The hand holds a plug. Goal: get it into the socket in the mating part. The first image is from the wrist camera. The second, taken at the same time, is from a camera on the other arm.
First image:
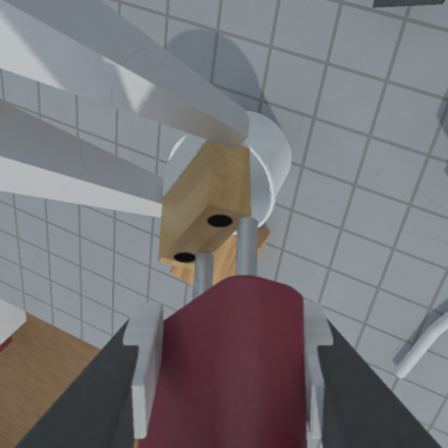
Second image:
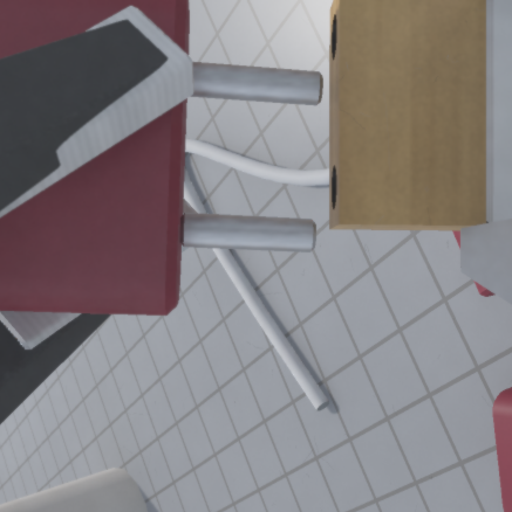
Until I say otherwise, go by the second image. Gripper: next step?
Swing the plug's tail end 2° down in the image, pivoting on its tip. Twist it 3° counterclockwise, as seen from its tail end. Shift the plug 6.4 mm up in the image and 2.0 mm toward the camera. Then push it straight in.
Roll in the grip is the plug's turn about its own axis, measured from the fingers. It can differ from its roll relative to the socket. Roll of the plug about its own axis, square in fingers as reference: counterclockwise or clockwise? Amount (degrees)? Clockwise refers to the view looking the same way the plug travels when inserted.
Clockwise, 30°
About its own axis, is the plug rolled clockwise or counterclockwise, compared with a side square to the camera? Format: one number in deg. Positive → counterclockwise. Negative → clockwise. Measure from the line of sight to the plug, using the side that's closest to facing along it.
5
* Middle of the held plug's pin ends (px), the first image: (225, 238)
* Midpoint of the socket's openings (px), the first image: (201, 240)
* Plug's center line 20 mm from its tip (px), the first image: (220, 325)
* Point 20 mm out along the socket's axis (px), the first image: (199, 323)
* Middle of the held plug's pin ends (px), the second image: (318, 162)
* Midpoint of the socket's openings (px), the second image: (334, 112)
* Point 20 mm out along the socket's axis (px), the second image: (172, 108)
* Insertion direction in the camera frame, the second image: [0.99, 0.00, 0.12]
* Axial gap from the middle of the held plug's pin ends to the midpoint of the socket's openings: 1.7 mm
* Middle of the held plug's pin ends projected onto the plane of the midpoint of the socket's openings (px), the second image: (331, 162)
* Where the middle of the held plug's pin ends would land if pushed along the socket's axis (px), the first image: (225, 231)
